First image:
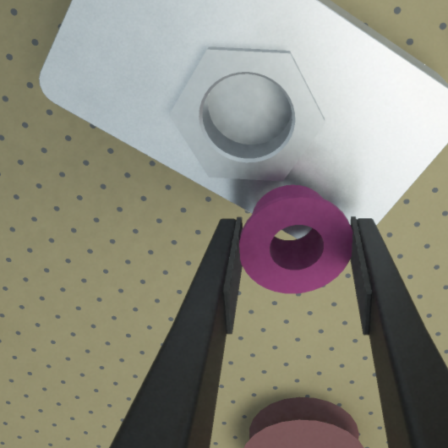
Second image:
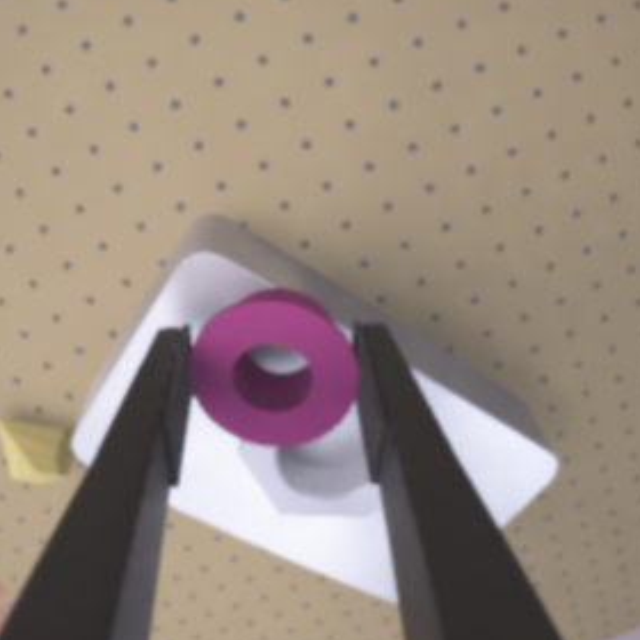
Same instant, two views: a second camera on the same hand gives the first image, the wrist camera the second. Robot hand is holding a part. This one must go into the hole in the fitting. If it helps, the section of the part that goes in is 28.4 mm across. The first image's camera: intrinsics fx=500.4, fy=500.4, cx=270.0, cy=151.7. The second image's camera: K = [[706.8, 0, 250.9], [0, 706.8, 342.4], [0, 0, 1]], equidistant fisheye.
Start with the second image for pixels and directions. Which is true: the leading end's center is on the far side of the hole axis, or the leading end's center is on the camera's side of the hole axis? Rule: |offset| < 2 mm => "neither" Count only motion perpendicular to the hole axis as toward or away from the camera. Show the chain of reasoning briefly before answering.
The second image: leading end at (280, 340), hole at (332, 457)
The first image: leading end at (290, 219), hole at (246, 119)
Let g be the gap along the axis, d the offset away from the second image's camera, and s the offset to the right in the second image
s ≈ -10.7 mm
In the second image it looks -29.5 mm out along the axis: 0.63 g + 0.77 d + 0.03 s = -29.5
In the first image it looks 31.6 mm out along the axis: 0.36 g - 0.87 d + 0.32 s = 31.6
Solving: g = 1.9 mm, d = -39.5 mm
=> Camera's side
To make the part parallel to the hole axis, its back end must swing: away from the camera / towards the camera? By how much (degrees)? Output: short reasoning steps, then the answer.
If it were straight, the part would be seen about 30° from end-on
It's seen about 30° from end-on
Its back end leans 30 - 30 = 0°
=> 0°
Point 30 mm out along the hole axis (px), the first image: (238, 157)
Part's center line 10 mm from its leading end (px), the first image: (294, 235)
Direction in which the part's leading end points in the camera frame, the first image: [-0.08, -0.42, 0.91]
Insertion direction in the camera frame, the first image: [0.04, -0.41, 0.91]
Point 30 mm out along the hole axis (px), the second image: (341, 534)
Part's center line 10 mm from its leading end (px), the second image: (275, 361)
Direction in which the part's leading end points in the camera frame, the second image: [0.14, -0.49, 0.86]
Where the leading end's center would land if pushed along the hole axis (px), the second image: (280, 337)
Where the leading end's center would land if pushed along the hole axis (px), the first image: (290, 216)
